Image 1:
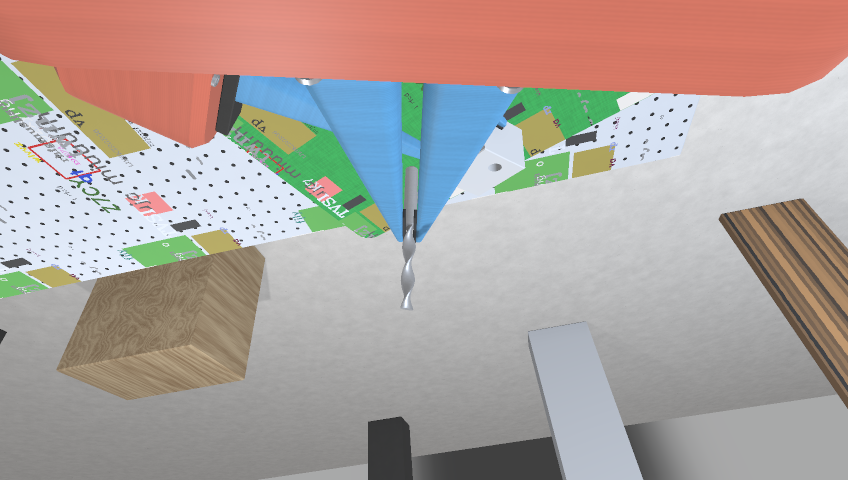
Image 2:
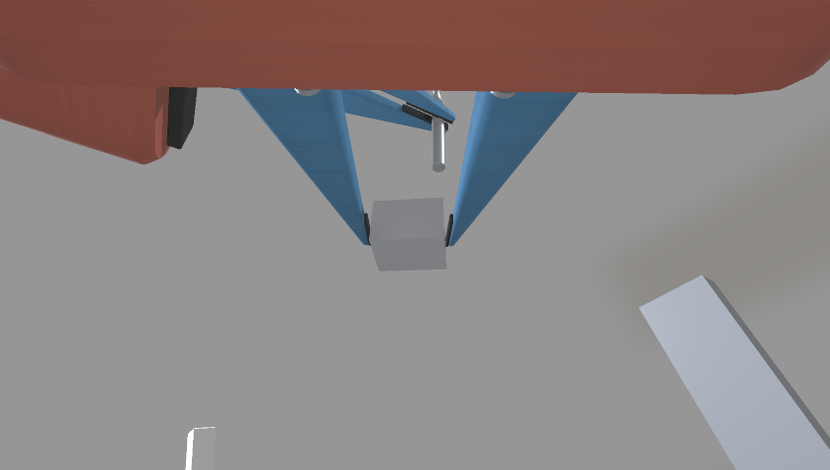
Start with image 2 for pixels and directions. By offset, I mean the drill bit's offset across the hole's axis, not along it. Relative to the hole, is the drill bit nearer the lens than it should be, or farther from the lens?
Nearer
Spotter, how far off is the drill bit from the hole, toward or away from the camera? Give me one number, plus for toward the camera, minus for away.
+31.1 mm
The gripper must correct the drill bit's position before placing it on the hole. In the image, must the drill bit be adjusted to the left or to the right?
To the left
